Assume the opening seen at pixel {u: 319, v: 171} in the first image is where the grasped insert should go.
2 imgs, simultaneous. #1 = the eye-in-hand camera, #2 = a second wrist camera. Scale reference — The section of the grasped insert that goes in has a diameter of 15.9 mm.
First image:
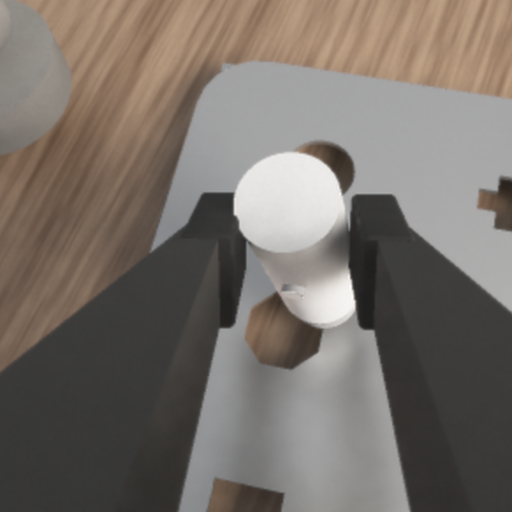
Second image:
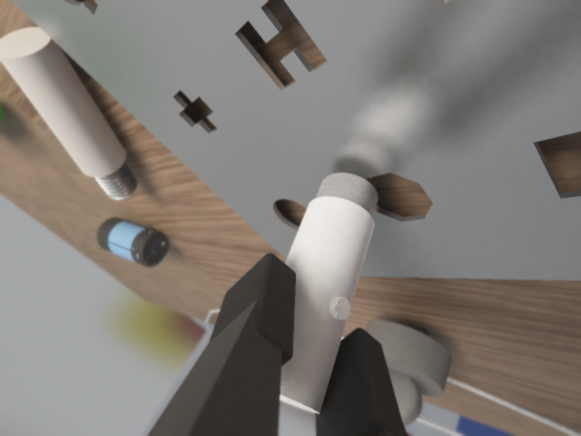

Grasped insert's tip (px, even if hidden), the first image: (325, 295)
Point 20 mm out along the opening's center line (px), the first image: (319, 129)
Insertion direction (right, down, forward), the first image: [0.03, 0.41, 0.91]
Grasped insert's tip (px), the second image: (349, 190)
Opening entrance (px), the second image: (295, 216)
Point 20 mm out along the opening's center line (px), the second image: (268, 262)
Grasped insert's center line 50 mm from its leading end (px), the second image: (285, 376)
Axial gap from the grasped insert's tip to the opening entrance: 2.5 mm
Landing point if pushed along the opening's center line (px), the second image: (353, 184)
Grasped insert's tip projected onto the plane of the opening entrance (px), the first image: (325, 298)
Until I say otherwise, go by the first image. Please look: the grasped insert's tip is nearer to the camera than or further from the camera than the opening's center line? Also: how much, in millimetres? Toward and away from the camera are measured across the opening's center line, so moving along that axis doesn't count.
Nearer, 34.2 mm
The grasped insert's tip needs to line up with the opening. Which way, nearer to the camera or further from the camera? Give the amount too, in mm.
Further, 34.2 mm
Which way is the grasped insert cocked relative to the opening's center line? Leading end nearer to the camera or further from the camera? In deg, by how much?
Further, 2 deg
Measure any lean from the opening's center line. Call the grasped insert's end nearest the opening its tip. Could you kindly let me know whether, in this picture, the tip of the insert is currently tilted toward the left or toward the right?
The tip is tilted toward the right.
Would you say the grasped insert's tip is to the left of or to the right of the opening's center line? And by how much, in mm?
Right, 1.6 mm
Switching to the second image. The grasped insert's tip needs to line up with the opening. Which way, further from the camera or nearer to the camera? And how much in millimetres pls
Further, 32.5 mm
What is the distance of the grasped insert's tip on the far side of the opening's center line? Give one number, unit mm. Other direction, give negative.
-32.5
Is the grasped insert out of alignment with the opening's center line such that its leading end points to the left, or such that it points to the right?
Left
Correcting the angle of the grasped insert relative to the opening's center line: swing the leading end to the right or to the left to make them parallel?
Right
